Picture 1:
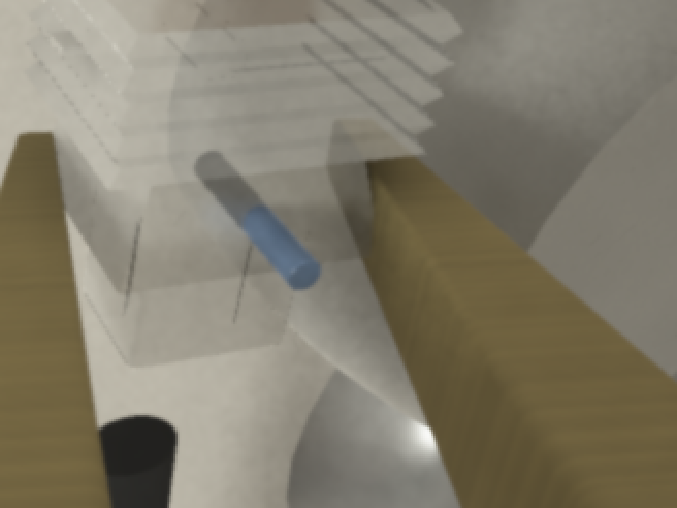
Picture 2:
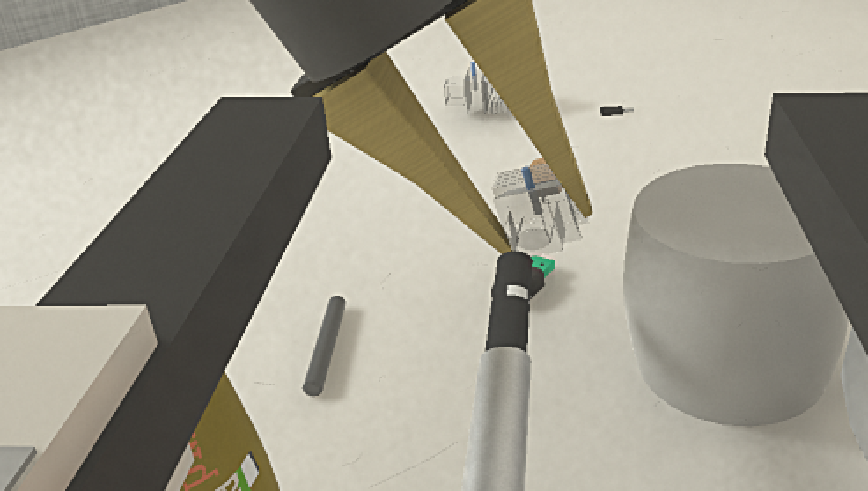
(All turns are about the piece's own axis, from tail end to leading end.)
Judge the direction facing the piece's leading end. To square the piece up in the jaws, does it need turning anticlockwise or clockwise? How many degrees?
16° anticlockwise
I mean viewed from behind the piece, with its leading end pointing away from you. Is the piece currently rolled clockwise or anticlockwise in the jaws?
Anticlockwise
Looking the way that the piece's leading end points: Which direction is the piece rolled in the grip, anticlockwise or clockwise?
Anticlockwise
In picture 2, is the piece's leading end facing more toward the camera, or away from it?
Toward
